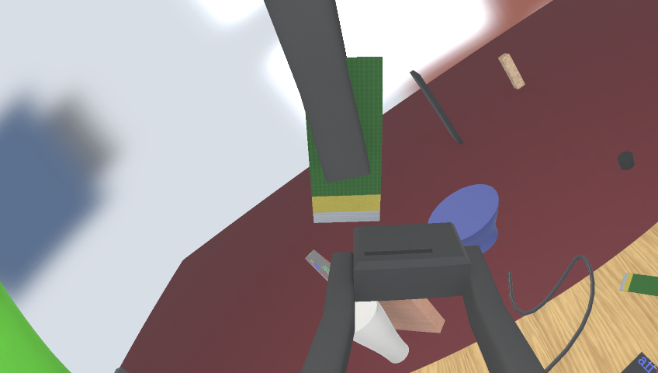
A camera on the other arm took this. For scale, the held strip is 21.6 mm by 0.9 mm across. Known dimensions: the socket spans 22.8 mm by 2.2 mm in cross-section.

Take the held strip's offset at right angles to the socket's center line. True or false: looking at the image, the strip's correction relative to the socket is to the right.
True
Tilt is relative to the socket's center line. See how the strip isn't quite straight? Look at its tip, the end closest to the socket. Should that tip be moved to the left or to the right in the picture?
Right
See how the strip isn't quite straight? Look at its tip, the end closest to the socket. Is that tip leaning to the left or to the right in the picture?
Left
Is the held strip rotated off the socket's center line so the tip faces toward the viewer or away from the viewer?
Away
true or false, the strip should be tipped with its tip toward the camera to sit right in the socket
true
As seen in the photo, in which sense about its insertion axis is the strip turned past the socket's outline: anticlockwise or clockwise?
anticlockwise
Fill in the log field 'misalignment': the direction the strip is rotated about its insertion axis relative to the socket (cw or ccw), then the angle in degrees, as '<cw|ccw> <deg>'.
ccw 2.4
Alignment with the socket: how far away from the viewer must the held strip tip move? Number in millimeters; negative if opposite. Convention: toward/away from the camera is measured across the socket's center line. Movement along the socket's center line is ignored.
-4.3
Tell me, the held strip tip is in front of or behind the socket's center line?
Behind
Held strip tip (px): (346, 221)
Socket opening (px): (399, 251)
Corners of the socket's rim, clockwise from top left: (365, 251), (432, 247), (433, 251), (365, 255)
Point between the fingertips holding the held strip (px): (348, 166)
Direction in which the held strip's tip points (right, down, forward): [0.04, 0.87, 0.50]
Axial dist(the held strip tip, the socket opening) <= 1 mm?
No
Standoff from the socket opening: 9.5 mm
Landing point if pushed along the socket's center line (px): (348, 245)
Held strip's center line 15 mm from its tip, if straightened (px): (344, 179)
